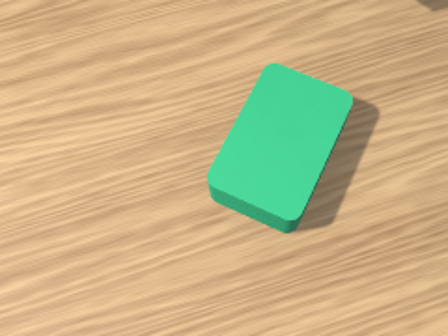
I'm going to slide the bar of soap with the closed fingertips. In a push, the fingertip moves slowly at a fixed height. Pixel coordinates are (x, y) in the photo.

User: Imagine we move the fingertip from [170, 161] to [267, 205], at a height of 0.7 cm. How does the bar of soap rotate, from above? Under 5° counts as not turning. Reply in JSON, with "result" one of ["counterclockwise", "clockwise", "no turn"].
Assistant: {"result": "counterclockwise"}

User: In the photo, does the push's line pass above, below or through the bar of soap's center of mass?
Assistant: Below it

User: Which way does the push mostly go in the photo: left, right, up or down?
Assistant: right
